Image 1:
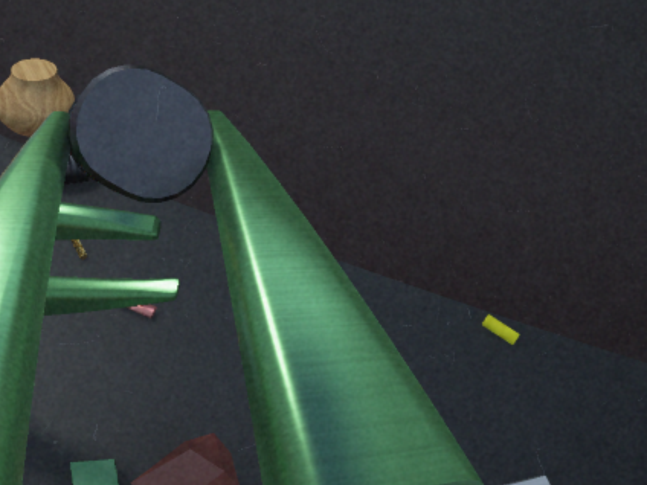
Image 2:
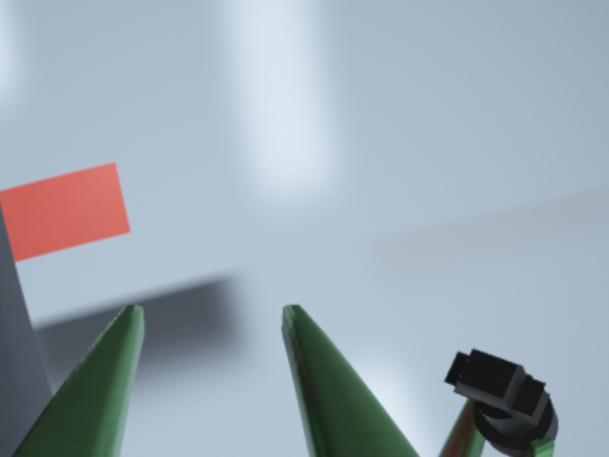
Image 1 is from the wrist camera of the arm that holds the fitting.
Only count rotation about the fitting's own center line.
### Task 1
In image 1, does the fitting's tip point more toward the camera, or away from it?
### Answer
Away
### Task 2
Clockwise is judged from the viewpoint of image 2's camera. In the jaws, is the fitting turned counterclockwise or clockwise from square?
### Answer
Counterclockwise
